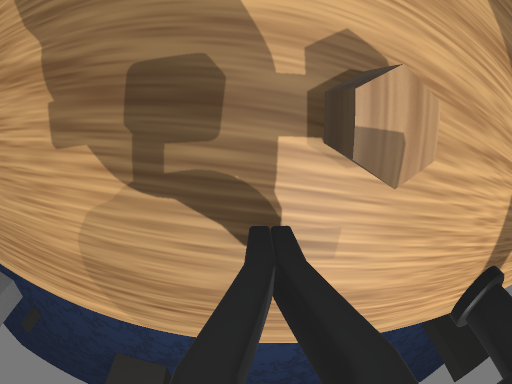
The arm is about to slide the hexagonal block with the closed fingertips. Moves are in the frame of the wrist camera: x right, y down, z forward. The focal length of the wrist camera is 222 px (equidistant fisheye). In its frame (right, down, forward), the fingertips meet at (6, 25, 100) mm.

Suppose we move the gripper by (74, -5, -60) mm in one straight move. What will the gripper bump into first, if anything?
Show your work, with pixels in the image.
Path of the gripper's tip: (269, 246) to (496, 252)
Height above the table: 10 mm to 65 mm
Nothing is in the way.
Answer: Nothing

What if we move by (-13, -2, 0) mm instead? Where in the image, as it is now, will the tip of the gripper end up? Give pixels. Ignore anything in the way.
(240, 243)

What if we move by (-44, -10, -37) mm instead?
(137, 237)
